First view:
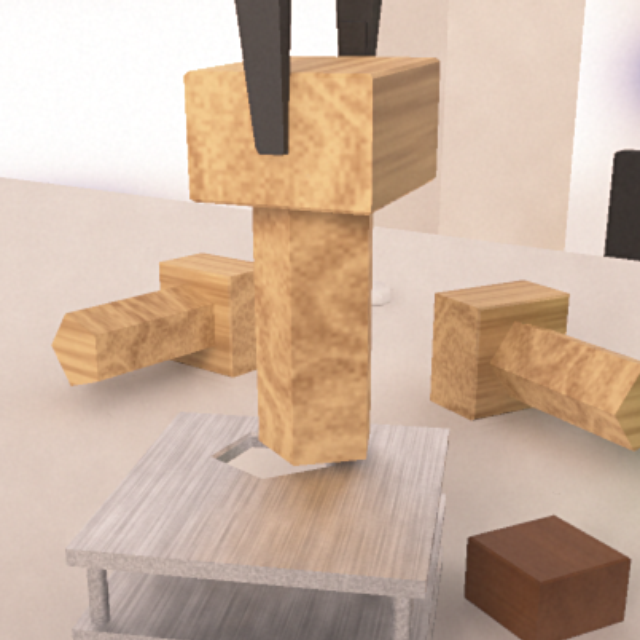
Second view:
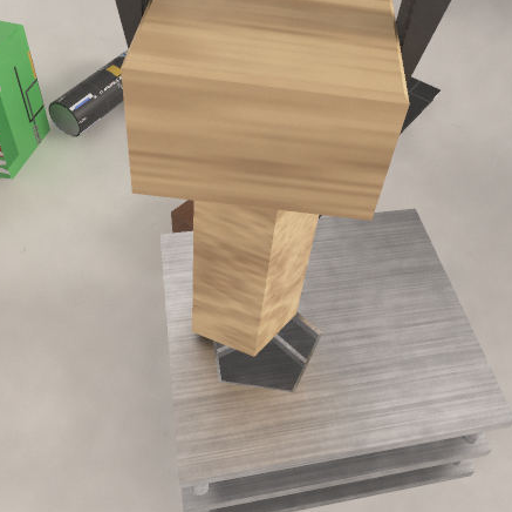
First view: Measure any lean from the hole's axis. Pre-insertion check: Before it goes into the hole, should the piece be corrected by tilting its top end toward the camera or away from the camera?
Its top end should be tilted 2° away from the camera.
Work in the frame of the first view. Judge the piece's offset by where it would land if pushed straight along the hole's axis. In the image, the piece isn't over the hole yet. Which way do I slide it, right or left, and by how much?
Left, 13 mm
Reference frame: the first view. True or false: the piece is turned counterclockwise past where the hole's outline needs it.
False
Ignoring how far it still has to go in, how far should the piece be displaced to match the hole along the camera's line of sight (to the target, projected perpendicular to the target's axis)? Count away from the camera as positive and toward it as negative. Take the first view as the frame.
-3 mm
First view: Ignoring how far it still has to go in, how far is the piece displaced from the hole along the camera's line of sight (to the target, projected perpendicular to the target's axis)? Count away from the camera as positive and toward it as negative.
+3 mm
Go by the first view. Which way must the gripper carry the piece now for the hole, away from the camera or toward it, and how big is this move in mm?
Toward the camera, 3 mm.
